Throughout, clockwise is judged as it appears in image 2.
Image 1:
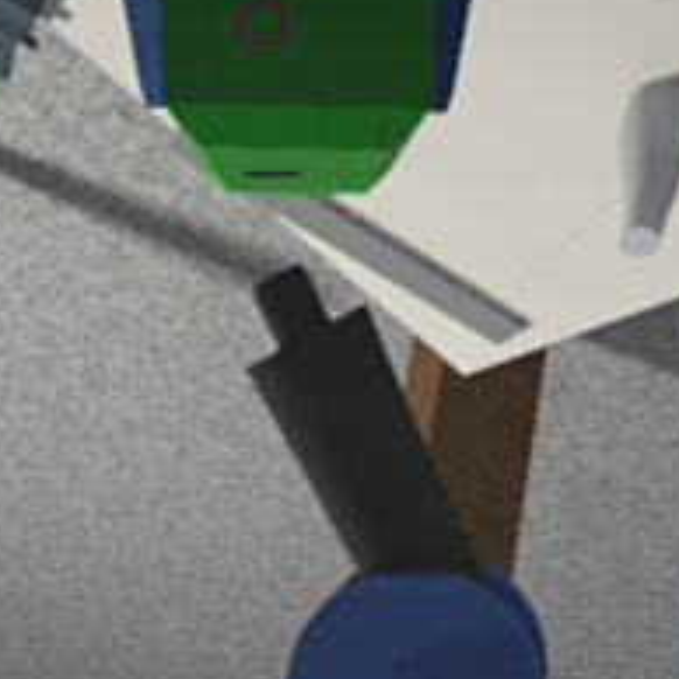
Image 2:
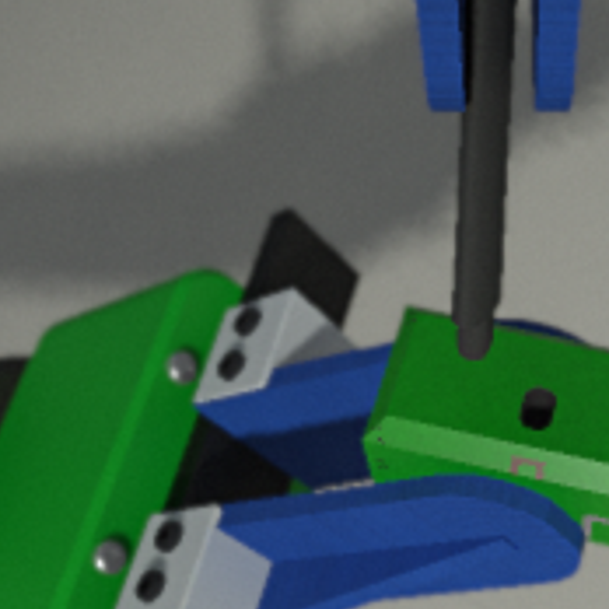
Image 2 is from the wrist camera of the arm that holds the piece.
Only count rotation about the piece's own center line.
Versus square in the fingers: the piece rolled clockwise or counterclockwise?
clockwise
